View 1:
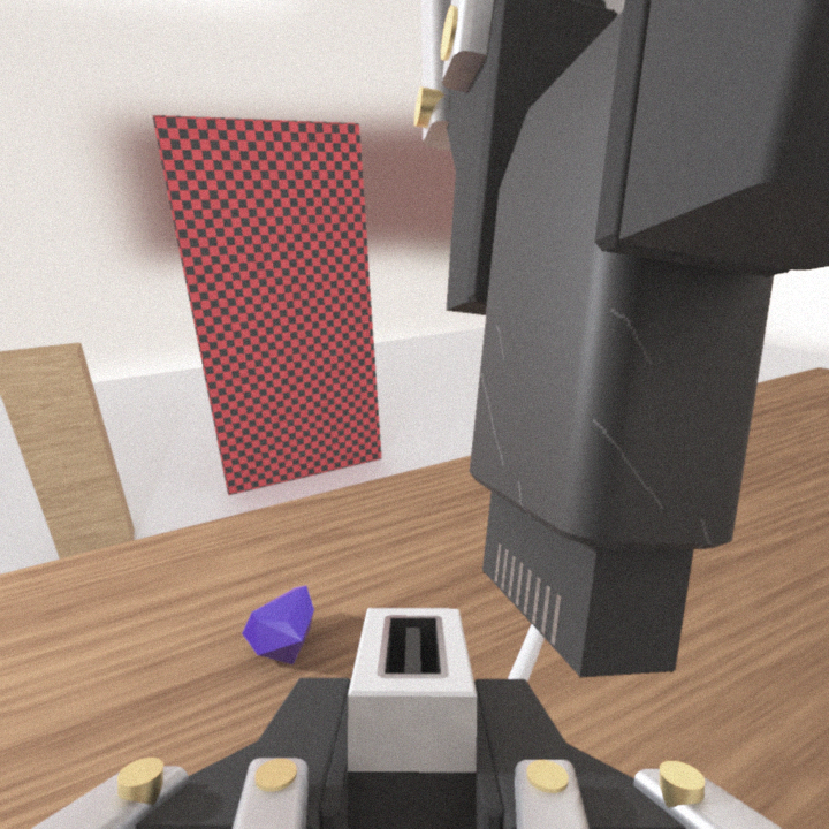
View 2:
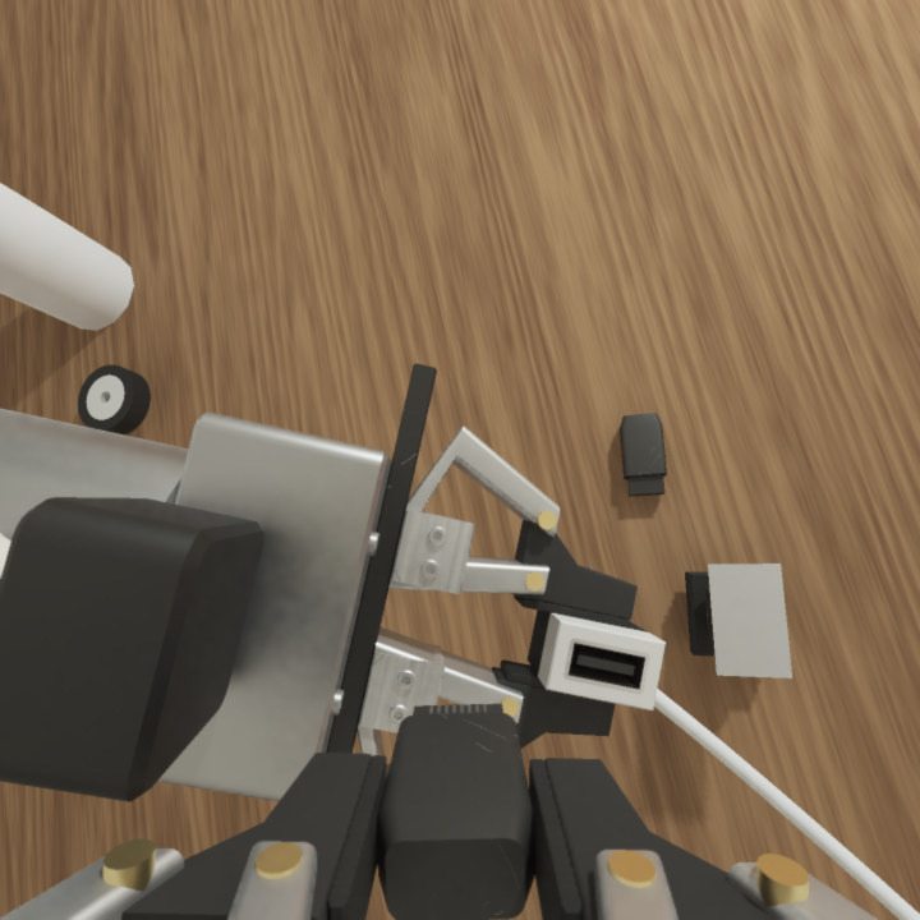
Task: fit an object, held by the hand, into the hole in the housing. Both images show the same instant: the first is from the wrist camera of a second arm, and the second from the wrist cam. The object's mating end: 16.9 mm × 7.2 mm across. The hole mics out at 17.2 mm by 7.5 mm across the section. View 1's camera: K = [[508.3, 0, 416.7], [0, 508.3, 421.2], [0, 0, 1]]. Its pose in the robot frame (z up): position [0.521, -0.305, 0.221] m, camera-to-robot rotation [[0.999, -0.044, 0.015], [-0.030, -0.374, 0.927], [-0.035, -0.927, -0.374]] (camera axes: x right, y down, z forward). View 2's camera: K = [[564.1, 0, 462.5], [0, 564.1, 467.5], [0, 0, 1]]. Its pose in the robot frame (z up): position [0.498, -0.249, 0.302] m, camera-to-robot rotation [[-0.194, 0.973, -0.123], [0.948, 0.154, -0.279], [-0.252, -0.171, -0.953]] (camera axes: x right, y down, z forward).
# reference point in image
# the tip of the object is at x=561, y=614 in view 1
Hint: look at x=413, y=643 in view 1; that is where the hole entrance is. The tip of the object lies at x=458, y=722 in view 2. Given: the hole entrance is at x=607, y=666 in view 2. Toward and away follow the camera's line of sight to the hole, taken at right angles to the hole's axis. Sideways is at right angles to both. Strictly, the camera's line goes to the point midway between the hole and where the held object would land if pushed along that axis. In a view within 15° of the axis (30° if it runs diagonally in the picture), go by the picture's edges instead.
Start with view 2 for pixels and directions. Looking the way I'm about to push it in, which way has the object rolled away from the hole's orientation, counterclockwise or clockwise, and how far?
Counterclockwise, 14°.

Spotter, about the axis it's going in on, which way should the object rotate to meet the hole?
Clockwise
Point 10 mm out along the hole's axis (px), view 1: x=413, y=576
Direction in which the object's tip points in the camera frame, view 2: [0.00, -0.01, 1.00]
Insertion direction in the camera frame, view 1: [-0.01, 1.00, 0.05]

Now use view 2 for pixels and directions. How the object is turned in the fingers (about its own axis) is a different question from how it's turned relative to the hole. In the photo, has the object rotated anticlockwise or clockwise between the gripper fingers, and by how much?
It has rotated 3° anticlockwise between the fingers.

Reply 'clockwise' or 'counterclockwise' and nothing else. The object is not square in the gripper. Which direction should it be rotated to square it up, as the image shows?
clockwise
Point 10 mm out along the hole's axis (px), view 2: x=621, y=679
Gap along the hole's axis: 19 mm
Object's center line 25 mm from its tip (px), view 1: x=601, y=301

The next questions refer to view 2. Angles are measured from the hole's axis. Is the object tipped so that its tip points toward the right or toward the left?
Its tip points toward the right.

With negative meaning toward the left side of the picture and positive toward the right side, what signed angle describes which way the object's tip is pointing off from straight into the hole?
+5°

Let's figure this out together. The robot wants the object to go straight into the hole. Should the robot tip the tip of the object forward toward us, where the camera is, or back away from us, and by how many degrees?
Back away from us, 2 degrees.

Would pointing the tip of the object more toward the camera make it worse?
Yes
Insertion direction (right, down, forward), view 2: [-0.06, 0.06, 1.00]
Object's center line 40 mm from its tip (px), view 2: x=455, y=875
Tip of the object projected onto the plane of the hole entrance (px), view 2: x=454, y=690
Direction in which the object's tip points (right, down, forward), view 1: [-0.10, 0.99, 0.10]

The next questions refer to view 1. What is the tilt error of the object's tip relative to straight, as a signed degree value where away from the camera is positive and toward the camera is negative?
+2°

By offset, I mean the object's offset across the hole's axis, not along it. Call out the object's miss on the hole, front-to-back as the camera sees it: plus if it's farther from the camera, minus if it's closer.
-32 mm

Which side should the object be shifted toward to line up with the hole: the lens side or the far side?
the far side

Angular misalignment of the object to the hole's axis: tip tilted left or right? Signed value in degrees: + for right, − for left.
-5

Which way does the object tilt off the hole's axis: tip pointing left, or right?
Left
